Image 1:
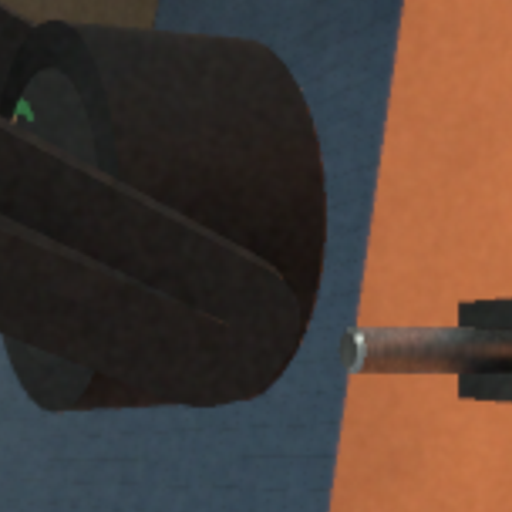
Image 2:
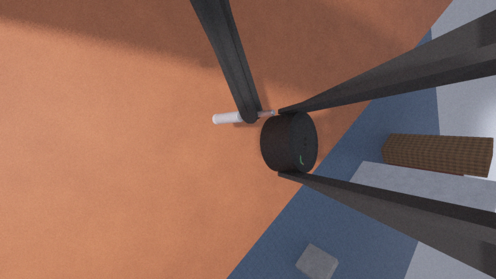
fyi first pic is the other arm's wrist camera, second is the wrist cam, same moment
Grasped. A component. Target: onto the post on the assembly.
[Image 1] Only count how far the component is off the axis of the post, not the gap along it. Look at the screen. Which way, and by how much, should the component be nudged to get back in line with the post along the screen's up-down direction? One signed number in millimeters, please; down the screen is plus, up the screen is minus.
+12.4 mm
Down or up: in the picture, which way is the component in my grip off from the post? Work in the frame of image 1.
up
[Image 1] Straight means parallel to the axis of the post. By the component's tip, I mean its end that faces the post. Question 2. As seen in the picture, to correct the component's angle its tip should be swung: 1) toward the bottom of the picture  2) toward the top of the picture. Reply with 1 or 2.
1
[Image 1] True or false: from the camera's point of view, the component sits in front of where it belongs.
False
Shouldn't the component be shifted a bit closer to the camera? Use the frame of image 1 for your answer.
Yes
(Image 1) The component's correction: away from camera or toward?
Toward the camera.
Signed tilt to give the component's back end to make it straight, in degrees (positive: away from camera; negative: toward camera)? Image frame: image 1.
+3°
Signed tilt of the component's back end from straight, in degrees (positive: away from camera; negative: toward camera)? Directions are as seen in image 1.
-3°
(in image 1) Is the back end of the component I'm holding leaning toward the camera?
Yes.
